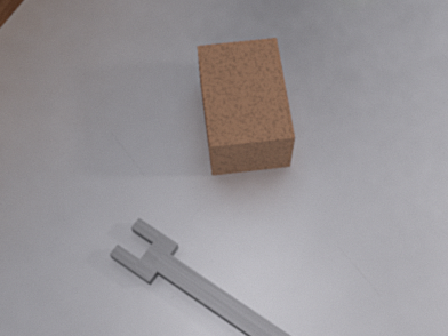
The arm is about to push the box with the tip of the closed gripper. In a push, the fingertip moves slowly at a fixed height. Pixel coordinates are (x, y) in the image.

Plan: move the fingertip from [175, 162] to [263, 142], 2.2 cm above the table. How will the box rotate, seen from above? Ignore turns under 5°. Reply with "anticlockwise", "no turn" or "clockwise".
anticlockwise

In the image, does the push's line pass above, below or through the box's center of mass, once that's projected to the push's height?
Below it

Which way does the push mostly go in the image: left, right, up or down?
right
